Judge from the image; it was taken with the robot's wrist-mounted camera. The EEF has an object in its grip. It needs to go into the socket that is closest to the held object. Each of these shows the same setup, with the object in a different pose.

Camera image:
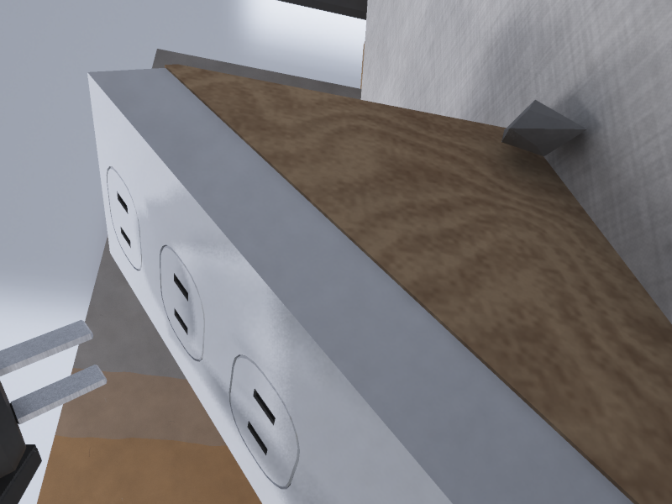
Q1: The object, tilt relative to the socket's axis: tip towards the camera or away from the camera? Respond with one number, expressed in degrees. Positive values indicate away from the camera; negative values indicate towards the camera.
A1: 0.5
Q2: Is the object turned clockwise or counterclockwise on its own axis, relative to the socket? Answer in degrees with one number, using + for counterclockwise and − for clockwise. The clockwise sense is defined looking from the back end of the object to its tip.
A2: 17.1
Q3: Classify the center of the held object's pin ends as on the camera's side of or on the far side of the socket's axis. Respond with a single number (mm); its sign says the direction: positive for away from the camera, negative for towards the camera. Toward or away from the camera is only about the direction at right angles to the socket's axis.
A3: -1
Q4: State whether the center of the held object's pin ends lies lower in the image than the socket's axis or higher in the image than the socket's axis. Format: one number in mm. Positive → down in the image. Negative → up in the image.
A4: 3
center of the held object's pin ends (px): [95, 351]
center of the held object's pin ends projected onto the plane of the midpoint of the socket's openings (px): [186, 316]

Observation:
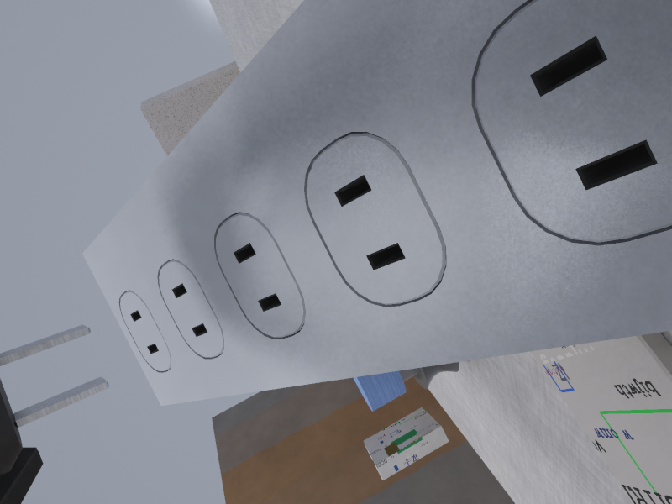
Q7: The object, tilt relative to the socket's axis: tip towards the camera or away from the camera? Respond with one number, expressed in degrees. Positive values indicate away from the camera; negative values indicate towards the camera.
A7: -8.8
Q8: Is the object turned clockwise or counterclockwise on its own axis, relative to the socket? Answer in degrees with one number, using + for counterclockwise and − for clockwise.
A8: -12.4
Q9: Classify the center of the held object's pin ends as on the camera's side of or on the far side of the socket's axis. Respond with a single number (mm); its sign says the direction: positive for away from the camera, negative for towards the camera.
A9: -13
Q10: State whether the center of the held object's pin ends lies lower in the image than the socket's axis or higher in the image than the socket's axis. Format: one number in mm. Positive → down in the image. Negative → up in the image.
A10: -1
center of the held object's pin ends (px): [97, 355]
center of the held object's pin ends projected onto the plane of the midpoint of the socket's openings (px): [208, 298]

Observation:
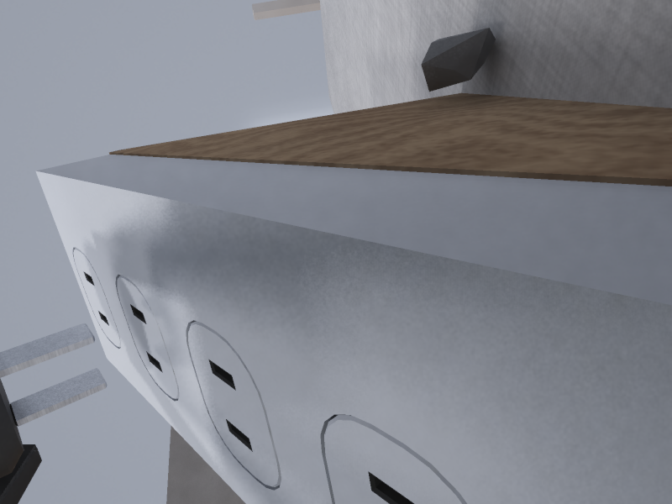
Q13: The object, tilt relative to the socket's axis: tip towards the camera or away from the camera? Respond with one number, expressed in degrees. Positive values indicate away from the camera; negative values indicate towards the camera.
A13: -0.8
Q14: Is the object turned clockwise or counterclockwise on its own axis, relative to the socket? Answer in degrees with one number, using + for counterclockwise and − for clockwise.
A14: -10.9
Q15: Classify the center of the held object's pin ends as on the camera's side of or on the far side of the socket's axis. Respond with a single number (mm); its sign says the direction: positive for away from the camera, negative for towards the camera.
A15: 4
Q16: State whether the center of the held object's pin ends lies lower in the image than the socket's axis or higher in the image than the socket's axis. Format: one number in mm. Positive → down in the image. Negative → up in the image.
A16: -1
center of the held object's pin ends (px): [97, 355]
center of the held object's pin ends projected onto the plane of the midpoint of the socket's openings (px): [140, 334]

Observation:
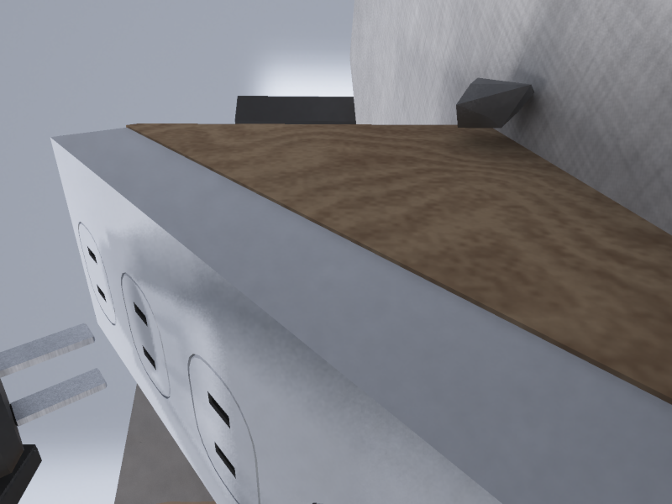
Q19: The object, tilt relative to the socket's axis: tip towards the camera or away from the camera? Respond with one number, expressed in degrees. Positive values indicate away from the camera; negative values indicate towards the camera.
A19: 0.0
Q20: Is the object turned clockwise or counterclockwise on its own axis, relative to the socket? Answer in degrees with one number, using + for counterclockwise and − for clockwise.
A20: 0.0
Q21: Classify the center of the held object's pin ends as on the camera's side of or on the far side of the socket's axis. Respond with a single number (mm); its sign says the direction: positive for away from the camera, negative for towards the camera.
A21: 0
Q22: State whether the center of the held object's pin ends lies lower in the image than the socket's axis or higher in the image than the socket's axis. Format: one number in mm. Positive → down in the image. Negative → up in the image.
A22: 0
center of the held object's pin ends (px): [97, 355]
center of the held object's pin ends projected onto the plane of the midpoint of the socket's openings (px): [144, 336]

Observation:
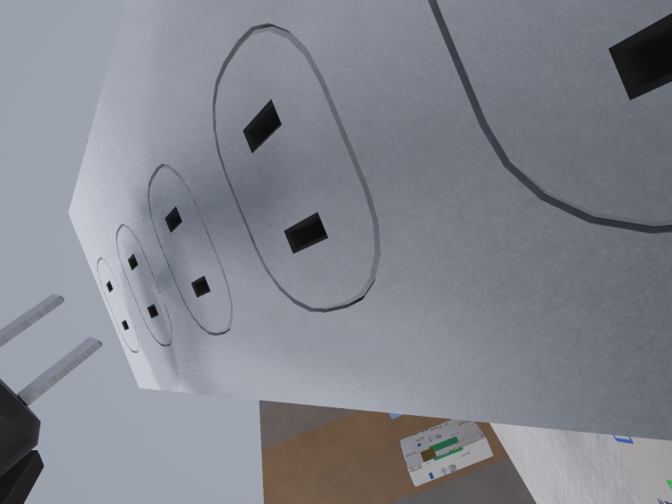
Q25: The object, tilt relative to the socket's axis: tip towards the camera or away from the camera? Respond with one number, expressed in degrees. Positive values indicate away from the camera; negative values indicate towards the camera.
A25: 1.5
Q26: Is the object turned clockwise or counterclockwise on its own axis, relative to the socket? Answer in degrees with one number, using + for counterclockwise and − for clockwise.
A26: -16.2
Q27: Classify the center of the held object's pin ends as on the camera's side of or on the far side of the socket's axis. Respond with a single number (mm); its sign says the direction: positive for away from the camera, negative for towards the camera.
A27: -2
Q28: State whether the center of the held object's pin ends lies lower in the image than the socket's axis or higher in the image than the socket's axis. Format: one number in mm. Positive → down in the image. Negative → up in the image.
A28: 2
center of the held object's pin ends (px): [78, 318]
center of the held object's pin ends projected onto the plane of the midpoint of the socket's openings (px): [147, 293]

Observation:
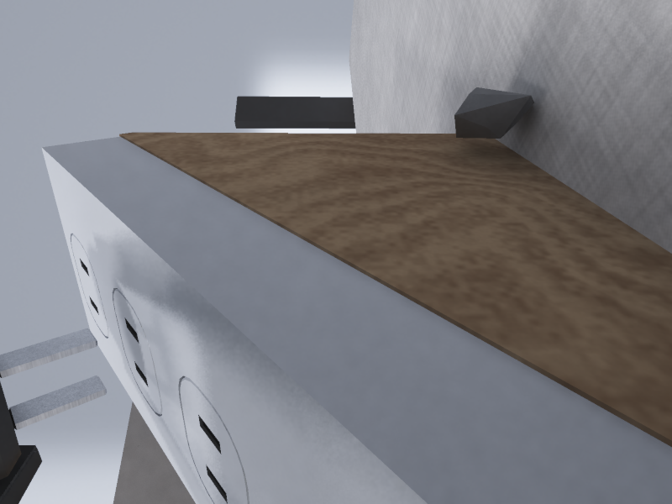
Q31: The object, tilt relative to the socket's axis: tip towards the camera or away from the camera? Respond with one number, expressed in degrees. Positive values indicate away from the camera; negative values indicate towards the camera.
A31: 2.1
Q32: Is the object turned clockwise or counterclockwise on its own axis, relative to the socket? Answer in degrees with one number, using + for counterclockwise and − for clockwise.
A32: 3.2
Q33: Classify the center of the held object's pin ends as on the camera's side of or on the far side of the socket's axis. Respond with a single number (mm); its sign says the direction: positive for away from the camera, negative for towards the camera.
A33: 1
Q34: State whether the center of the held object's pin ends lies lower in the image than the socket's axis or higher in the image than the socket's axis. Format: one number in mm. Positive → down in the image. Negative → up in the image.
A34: -2
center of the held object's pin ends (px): [98, 360]
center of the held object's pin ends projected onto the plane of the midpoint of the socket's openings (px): [133, 346]

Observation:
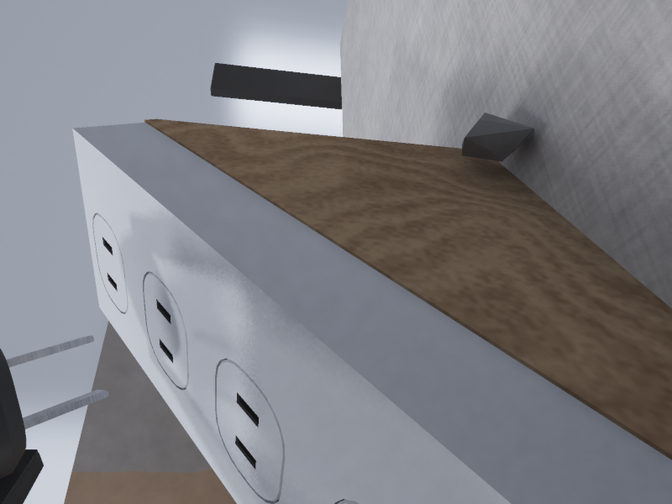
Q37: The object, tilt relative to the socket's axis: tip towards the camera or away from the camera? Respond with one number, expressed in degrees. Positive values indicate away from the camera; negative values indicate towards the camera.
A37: 7.4
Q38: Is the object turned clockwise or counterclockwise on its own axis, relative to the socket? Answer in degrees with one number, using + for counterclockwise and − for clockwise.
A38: 36.7
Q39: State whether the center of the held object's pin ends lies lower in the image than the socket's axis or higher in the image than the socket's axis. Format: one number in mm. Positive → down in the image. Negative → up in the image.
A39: 2
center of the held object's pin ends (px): [96, 365]
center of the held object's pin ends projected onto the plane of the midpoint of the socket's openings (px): [167, 338]

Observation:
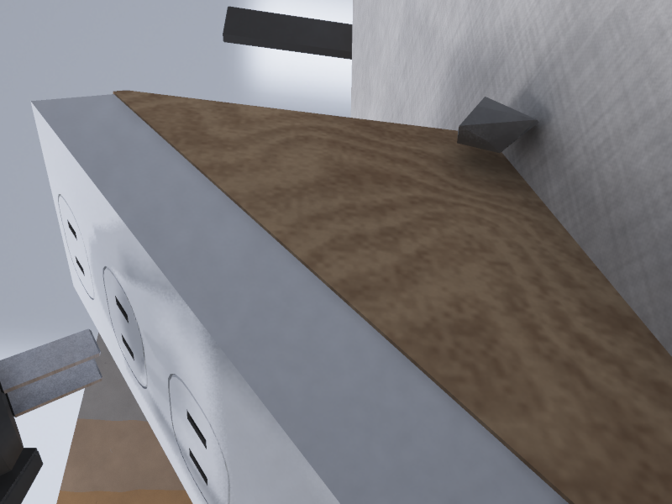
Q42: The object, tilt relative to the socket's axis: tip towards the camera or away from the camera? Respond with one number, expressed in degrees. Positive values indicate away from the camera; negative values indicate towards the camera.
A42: 0.0
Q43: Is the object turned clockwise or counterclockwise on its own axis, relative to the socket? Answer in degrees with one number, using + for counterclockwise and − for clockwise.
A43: -17.5
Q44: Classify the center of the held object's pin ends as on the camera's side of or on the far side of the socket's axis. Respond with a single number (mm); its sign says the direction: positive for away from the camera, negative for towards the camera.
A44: -4
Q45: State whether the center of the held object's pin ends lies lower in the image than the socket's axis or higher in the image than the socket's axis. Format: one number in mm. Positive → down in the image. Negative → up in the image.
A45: 3
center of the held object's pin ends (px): [97, 355]
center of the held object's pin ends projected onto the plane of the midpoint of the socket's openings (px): [132, 341]
